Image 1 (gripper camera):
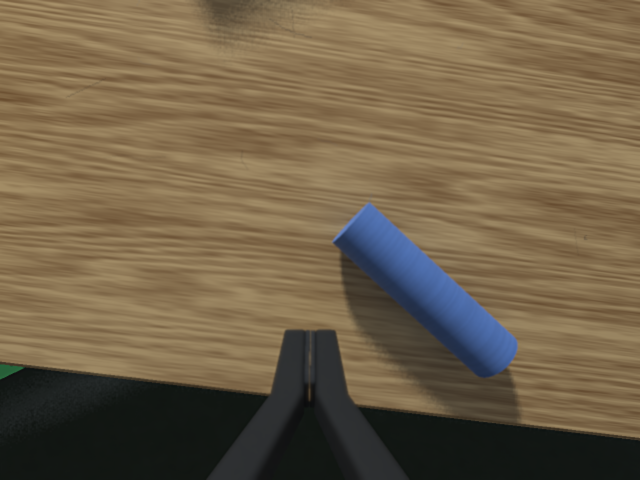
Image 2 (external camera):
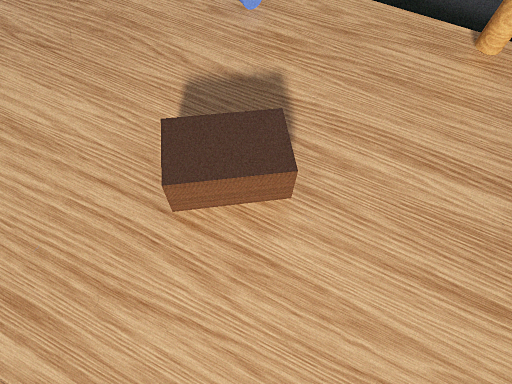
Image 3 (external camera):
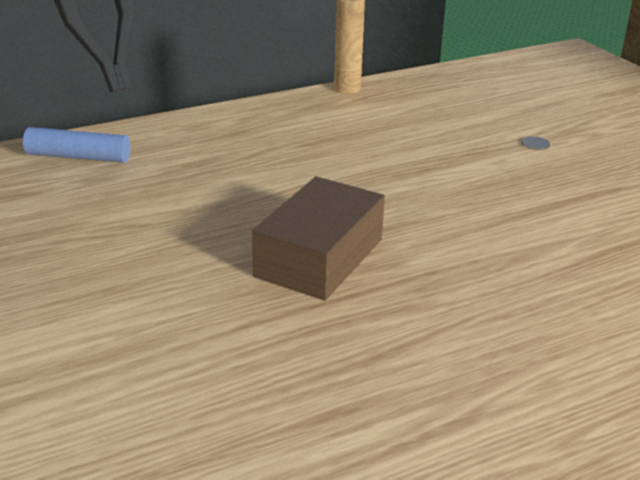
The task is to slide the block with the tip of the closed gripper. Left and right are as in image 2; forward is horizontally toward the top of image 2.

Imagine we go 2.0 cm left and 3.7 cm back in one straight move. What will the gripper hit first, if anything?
Nothing
